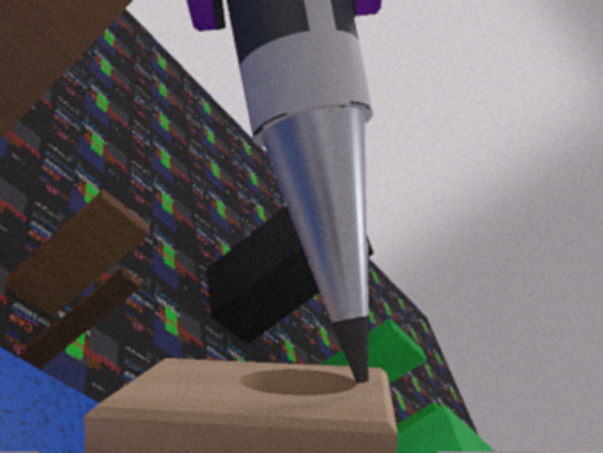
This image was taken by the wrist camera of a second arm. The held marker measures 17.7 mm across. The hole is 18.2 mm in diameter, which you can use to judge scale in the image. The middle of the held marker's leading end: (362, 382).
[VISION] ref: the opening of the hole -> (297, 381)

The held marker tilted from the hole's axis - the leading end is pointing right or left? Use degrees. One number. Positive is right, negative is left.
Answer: 13.0
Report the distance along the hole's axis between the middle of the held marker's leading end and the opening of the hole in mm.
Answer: 2 mm
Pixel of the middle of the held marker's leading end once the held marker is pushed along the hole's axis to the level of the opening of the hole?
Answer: (361, 394)
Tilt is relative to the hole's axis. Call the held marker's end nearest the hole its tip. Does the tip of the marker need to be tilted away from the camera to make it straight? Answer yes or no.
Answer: yes
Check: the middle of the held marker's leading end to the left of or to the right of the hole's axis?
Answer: Right
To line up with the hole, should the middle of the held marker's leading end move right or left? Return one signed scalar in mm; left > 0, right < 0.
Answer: 10
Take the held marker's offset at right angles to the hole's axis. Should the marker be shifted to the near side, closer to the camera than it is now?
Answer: No
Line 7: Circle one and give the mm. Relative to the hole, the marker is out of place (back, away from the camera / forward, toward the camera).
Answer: Forward, toward the camera, 7 mm
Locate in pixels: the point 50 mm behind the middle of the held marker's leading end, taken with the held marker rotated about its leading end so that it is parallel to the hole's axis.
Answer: (378, 11)
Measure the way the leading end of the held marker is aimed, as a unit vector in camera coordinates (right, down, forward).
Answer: [0.19, 0.98, -0.01]
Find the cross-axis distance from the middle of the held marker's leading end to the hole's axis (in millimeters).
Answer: 12 mm
